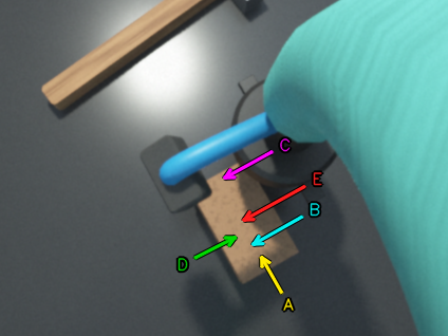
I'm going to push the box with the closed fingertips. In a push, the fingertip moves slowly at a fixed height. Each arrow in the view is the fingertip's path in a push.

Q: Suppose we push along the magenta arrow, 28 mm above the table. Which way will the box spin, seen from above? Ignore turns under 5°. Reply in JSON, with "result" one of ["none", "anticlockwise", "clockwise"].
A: {"result": "anticlockwise"}
